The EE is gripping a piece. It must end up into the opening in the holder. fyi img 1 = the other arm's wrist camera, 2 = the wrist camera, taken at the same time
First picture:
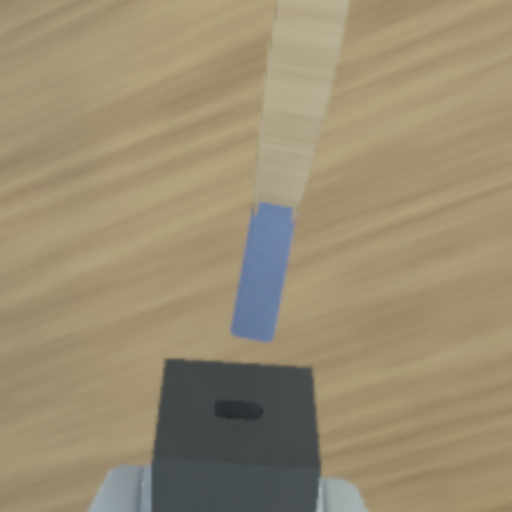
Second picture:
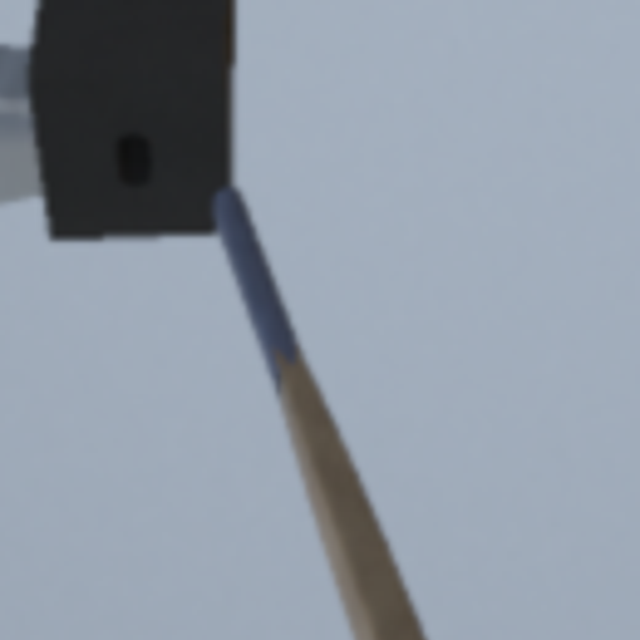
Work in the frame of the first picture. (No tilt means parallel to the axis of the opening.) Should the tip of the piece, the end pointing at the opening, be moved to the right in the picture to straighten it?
Yes
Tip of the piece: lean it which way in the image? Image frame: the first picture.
Right
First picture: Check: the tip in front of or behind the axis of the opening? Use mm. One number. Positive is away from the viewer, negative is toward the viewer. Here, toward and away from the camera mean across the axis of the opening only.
+6
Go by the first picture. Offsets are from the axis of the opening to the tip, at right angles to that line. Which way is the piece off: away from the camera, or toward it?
away
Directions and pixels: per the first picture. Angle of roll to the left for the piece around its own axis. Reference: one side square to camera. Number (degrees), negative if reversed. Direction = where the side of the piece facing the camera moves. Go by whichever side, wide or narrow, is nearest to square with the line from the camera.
-6
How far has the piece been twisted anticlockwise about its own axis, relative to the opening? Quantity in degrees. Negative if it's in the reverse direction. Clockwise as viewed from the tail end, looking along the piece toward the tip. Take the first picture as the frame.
0
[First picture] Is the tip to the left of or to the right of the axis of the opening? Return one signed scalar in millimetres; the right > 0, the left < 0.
+1
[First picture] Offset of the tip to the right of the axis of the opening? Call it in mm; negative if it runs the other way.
+1
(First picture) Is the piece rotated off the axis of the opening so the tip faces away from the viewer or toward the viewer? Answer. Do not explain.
toward
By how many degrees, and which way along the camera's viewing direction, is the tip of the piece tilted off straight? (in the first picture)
17° toward the camera
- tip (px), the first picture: [251, 335]
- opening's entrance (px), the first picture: [237, 409]
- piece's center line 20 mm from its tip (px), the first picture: [290, 120]
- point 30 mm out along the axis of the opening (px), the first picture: [256, 95]
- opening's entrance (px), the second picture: [134, 160]
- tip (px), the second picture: [227, 207]
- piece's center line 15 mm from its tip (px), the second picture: [307, 422]
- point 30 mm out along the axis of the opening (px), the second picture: [103, 615]
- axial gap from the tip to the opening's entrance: 3 mm
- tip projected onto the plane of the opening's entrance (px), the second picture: [228, 168]
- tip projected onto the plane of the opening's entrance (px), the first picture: [249, 363]
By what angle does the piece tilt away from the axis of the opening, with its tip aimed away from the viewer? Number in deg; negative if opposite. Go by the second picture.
-6
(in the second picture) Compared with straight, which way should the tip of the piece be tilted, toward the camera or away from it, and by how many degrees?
Away from the camera, 6°
